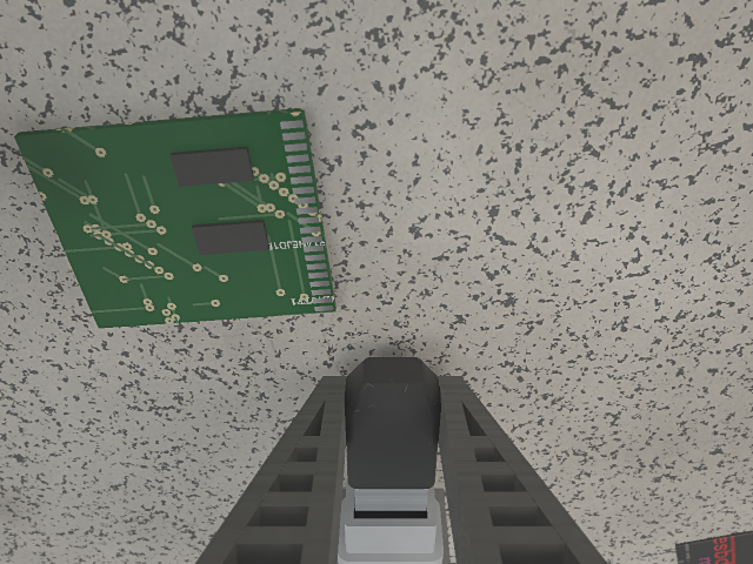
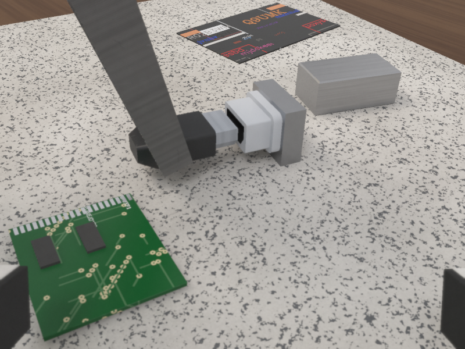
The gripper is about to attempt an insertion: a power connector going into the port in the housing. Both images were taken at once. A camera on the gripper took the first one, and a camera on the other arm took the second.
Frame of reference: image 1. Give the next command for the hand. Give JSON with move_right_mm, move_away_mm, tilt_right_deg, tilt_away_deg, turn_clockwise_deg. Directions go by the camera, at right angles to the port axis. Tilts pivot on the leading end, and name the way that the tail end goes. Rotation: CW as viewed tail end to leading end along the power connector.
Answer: {"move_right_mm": 0.0, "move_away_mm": 0.0, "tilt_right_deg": 0, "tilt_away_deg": 0, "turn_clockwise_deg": 0}

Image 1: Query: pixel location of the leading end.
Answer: (390, 494)

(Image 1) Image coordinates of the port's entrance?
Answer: (390, 500)

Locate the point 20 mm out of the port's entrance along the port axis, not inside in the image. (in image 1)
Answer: (391, 441)

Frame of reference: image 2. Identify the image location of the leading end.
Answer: (229, 128)

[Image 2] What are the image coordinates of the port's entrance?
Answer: (234, 127)

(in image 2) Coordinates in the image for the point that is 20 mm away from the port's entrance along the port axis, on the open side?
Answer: (185, 137)

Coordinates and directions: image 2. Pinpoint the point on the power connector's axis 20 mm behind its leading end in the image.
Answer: (180, 138)

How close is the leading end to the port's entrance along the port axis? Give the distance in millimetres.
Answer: 2.2 mm

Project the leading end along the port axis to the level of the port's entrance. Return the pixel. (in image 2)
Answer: (234, 126)

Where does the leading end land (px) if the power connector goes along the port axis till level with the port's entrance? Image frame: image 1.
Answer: (390, 500)
